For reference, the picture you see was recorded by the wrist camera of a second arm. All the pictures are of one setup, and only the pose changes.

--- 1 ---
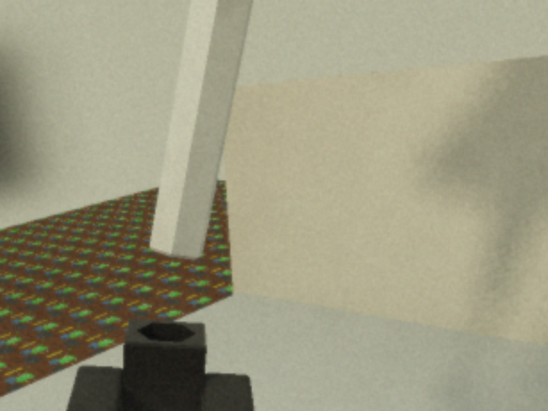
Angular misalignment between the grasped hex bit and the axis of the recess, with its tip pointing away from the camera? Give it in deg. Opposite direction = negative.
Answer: -5

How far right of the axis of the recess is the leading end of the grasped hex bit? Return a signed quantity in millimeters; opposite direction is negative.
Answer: 0.8
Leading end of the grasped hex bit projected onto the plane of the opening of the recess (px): [171, 319]
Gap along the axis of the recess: 11.6 mm

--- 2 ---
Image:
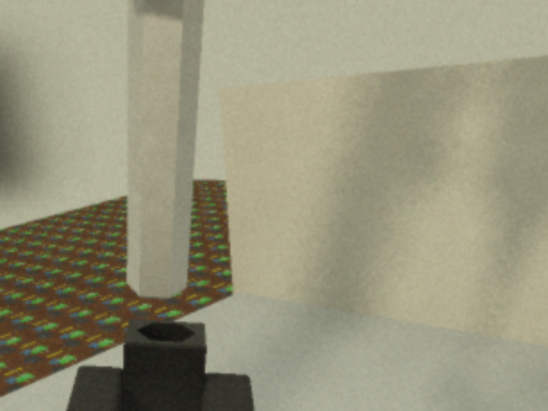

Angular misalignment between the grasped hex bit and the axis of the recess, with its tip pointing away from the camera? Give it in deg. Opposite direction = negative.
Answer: 9

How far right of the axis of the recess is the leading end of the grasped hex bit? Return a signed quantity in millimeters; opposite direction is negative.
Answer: -1.9
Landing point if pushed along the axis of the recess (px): [154, 332]
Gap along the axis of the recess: 7.5 mm

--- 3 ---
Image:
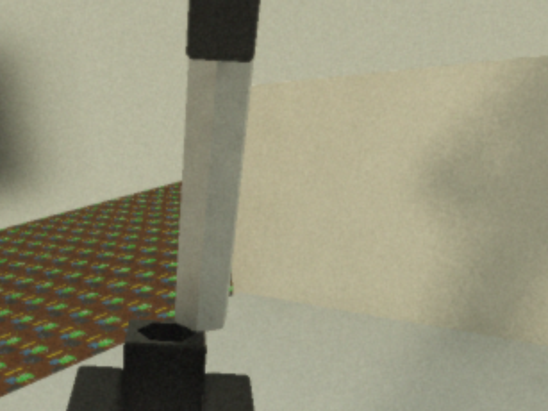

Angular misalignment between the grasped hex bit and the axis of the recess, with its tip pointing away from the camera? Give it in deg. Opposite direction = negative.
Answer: 8

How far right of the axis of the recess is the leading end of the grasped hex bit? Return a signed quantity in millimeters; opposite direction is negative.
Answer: 5.7
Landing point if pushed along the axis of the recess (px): [200, 328]
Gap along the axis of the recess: 1.2 mm
